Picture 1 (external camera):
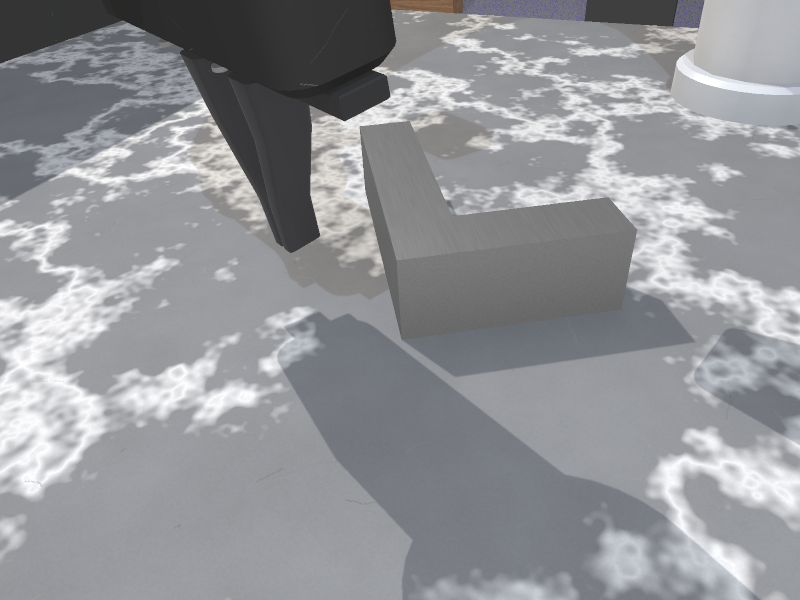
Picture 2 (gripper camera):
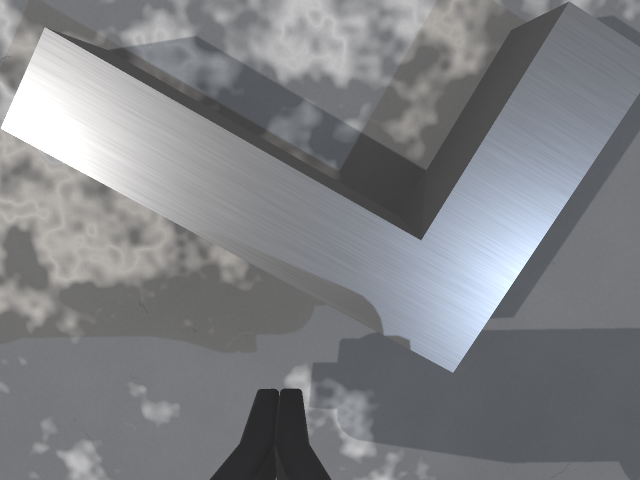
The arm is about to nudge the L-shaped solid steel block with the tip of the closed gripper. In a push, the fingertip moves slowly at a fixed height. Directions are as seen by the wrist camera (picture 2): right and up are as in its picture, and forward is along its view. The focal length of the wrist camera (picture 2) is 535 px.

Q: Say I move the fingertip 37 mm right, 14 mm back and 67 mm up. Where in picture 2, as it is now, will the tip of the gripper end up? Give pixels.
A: (441, 130)

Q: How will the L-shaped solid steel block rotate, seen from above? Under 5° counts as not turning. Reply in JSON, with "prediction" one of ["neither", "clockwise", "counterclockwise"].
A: {"prediction": "counterclockwise"}
